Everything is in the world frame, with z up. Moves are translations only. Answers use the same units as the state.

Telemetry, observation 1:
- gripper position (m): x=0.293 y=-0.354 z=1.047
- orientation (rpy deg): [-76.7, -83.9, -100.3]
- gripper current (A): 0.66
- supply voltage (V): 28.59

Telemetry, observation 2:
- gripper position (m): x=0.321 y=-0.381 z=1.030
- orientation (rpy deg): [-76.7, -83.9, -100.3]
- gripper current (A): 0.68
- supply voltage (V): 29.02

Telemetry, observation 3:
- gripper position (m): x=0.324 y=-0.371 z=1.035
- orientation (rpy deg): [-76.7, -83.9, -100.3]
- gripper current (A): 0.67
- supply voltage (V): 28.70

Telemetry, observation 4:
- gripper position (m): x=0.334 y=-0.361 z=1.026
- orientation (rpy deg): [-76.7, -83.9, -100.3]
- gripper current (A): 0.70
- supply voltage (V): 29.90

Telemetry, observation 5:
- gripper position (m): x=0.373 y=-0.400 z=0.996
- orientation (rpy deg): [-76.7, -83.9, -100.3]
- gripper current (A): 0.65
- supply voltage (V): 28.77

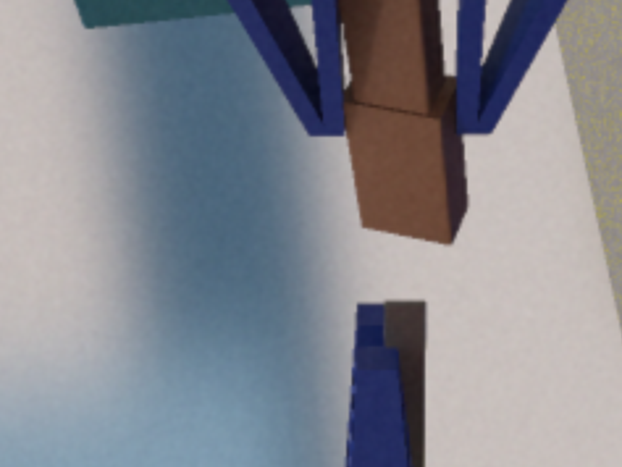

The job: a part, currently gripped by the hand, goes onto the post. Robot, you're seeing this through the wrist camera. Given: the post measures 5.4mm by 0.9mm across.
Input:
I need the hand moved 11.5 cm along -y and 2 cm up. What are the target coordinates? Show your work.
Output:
Now at x=0.373 y=-0.400 z=0.996
Move by x=0.000 y=-0.115 z=0.020
x: 0.373 + 0.000 = 0.373
y: -0.400 - 0.115 = -0.515
z: 0.996 + 0.020 = 1.016
Answer: x=0.373 y=-0.515 z=1.016
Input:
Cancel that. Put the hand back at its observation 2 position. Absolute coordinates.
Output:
x=0.321 y=-0.381 z=1.030
